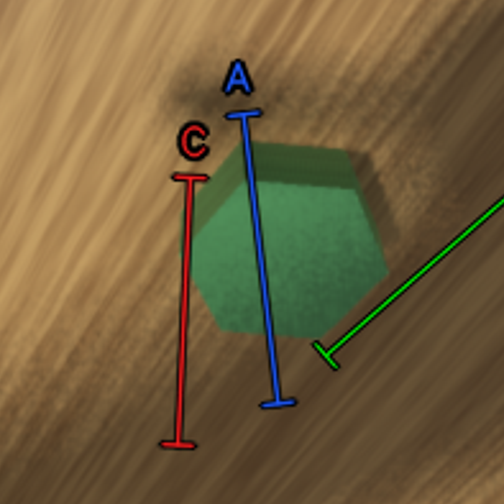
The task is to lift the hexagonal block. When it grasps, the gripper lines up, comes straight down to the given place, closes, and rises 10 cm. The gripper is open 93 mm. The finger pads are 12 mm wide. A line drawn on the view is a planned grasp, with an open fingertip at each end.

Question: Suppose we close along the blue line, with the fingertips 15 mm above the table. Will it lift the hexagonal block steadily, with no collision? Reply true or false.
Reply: true
